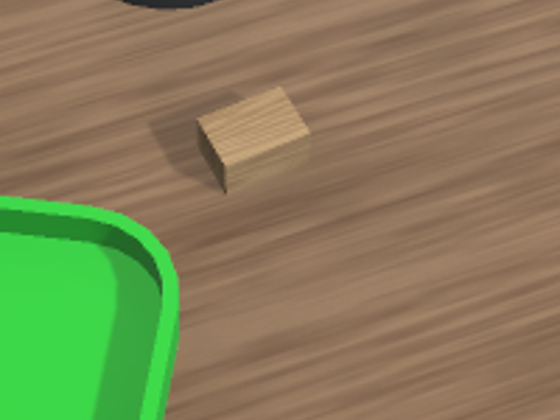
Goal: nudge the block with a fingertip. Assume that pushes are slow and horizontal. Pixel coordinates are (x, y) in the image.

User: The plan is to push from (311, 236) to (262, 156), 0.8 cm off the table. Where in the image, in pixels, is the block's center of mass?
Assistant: (253, 140)

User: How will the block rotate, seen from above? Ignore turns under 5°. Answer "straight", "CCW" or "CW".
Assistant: straight
